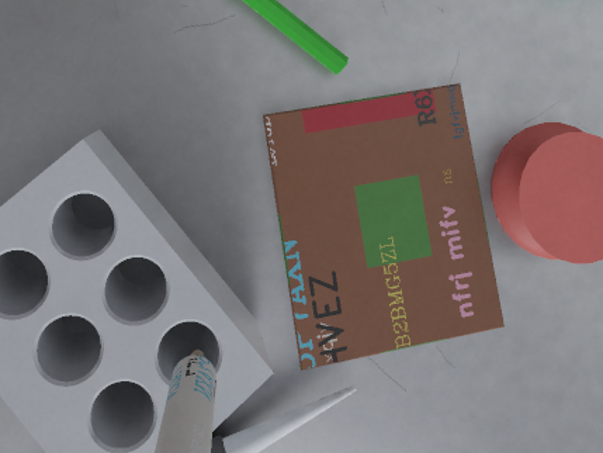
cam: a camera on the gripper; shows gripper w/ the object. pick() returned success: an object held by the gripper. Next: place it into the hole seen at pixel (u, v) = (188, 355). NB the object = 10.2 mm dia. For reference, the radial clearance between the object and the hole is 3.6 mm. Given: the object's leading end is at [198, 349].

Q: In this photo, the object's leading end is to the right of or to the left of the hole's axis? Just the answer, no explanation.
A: Right
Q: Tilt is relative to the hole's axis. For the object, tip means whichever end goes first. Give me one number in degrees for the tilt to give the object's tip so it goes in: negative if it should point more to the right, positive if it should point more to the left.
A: +5°
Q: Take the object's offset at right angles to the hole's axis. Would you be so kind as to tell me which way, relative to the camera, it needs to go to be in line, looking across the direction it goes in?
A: Away from the camera
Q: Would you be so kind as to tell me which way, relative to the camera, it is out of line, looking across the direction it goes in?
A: Toward the camera
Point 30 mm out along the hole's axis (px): [190, 405]
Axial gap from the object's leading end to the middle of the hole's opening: 21.9 mm
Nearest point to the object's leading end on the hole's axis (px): [189, 389]
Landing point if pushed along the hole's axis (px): [196, 319]
